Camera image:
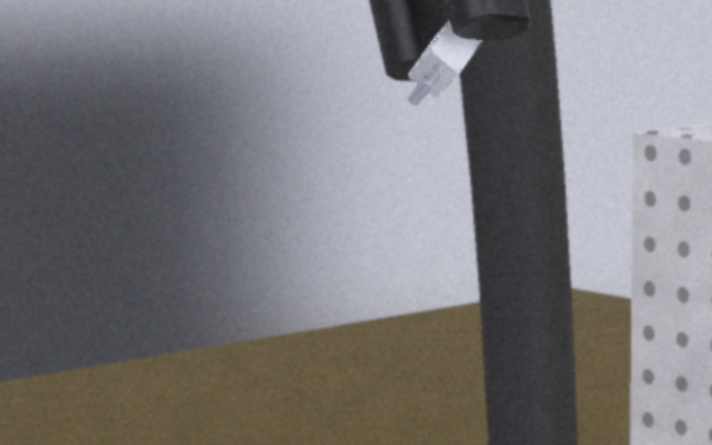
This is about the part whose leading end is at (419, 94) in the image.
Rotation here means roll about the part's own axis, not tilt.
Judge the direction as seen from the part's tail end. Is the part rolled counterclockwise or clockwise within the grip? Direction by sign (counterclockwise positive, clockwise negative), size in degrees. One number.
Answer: -11
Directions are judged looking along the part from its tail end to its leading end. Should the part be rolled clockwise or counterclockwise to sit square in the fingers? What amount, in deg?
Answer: counterclockwise, 11 deg
